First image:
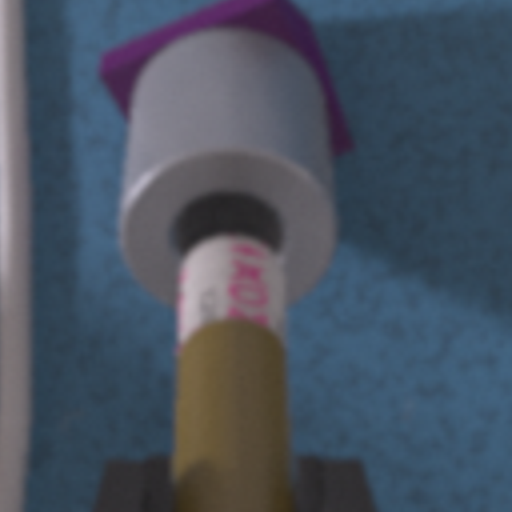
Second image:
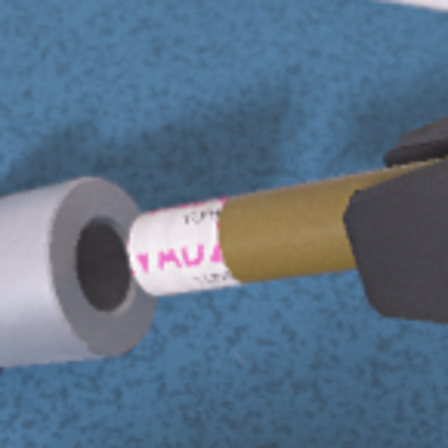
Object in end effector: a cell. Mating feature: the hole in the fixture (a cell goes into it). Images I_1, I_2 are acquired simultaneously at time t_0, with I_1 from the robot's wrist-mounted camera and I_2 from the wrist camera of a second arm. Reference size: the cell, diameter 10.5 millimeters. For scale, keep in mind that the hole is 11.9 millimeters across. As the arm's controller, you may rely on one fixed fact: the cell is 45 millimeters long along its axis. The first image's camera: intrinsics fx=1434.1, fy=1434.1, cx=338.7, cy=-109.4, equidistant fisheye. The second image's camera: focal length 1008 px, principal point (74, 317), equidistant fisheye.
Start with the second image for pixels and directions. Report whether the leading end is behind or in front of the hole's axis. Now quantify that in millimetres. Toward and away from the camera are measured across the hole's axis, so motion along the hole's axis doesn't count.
0 mm
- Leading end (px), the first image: (232, 275)
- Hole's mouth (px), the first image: (228, 239)
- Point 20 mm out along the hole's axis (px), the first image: (229, 360)
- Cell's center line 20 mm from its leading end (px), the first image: (233, 405)
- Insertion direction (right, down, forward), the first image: [-0.07, -0.38, 0.92]
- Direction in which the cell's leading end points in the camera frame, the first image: [-0.06, -0.38, 0.92]
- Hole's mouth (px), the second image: (108, 266)
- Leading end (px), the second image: (151, 254)
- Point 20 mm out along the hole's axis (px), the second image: (239, 245)
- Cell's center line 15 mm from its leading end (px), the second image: (253, 237)
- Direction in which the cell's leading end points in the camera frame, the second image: [-0.76, 0.09, 0.64]
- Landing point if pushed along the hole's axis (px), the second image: (108, 261)
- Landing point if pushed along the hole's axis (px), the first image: (232, 236)
